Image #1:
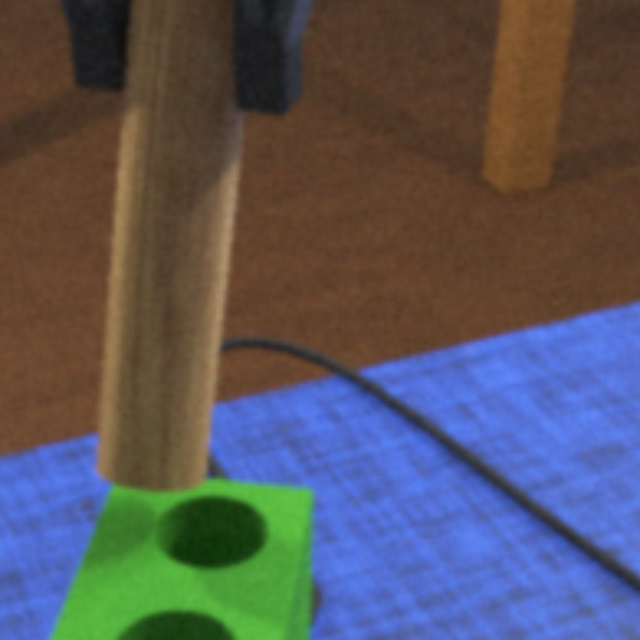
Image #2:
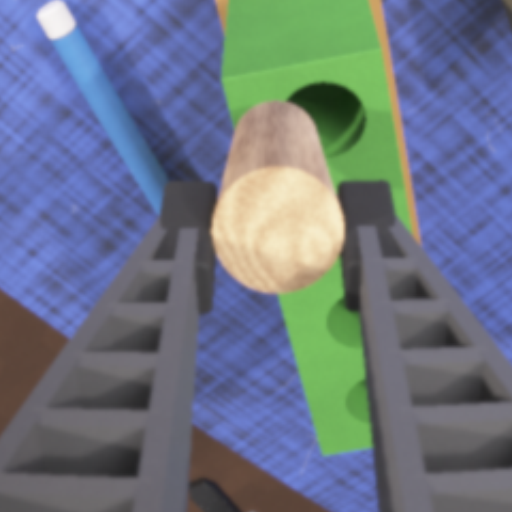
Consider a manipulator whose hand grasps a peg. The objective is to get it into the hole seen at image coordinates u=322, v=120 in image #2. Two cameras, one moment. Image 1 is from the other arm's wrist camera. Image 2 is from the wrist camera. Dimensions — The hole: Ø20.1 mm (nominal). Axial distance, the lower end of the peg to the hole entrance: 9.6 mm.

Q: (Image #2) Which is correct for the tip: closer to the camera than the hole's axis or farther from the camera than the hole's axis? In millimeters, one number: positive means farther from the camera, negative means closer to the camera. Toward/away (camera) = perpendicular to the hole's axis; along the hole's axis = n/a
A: -1

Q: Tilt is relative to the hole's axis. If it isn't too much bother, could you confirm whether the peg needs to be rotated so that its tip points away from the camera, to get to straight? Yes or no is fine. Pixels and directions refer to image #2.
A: No

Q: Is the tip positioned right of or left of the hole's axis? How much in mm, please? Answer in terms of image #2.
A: left, 11 mm

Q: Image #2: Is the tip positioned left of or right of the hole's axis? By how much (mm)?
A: left, 11 mm
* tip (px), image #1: [150, 474]
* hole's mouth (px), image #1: [211, 531]
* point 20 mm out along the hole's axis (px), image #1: [208, 437]
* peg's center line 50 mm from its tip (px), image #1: [178, 175]
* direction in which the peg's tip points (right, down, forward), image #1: [-0.13, 0.94, 0.33]
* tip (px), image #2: [275, 142]
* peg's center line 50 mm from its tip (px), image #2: [276, 189]
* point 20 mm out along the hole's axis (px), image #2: [328, 165]
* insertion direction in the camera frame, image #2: [-0.05, -0.46, 0.89]
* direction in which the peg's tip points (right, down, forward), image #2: [-0.05, -0.12, 0.99]
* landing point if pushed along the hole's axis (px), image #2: [275, 121]
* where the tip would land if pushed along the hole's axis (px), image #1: [153, 517]

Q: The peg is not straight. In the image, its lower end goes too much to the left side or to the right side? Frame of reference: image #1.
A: left

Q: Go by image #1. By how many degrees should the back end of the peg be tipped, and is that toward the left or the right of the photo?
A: 8°, toward the left.
